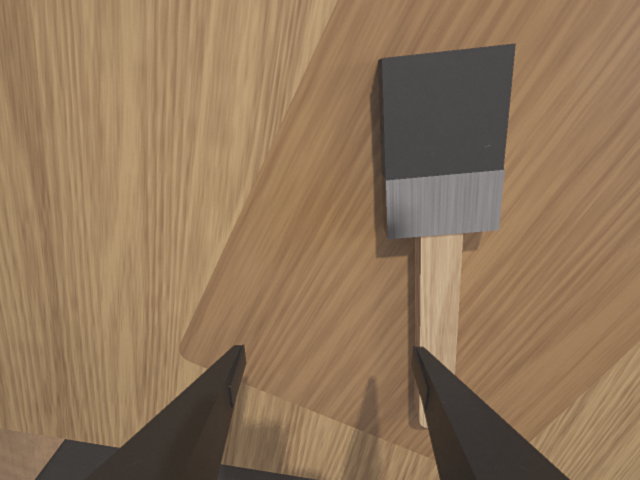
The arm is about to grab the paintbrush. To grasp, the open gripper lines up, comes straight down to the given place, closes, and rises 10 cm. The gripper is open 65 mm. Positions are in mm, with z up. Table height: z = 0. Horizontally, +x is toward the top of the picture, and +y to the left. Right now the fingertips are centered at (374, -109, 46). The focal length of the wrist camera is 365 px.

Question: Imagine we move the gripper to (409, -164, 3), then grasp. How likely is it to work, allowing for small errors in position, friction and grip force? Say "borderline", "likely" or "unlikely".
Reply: likely

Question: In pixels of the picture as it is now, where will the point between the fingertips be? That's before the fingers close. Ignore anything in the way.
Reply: (448, 232)

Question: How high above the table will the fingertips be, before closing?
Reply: 3 mm

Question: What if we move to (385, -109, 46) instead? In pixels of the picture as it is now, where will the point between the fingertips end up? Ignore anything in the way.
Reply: (328, 331)
